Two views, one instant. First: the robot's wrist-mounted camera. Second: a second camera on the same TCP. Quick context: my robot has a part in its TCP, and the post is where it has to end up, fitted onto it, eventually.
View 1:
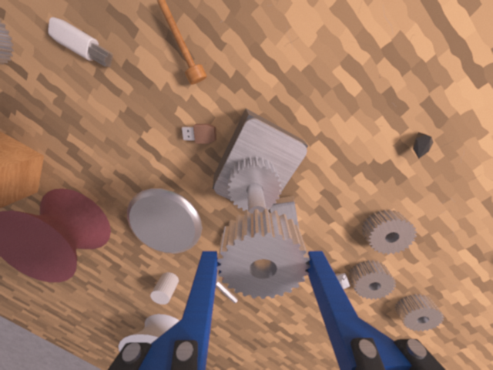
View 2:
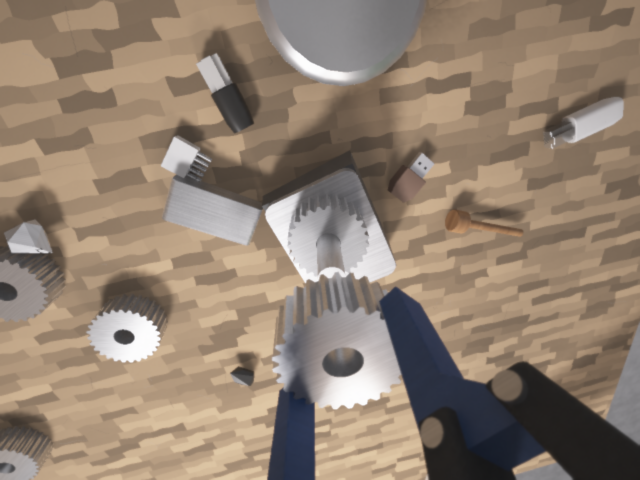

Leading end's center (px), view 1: (261, 242)
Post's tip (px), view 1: (257, 213)
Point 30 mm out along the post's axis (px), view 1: (261, 246)
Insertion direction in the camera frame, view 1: [-0.02, -0.47, 0.88]
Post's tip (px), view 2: (331, 279)
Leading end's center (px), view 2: (336, 322)
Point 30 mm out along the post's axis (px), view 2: (336, 328)
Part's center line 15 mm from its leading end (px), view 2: (341, 355)
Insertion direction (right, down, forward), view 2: [-0.02, -0.47, 0.88]
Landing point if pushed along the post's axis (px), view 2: (332, 279)
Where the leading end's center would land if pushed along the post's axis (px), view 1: (257, 213)

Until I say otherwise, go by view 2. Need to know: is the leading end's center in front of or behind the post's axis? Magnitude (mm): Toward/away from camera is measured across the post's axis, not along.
Behind, 0.2 mm

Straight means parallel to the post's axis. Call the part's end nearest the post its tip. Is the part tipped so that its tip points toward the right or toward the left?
Its tip points toward the left.

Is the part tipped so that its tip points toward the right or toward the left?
Its tip points toward the left.

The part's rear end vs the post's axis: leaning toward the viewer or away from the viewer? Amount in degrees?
Toward, 1 deg
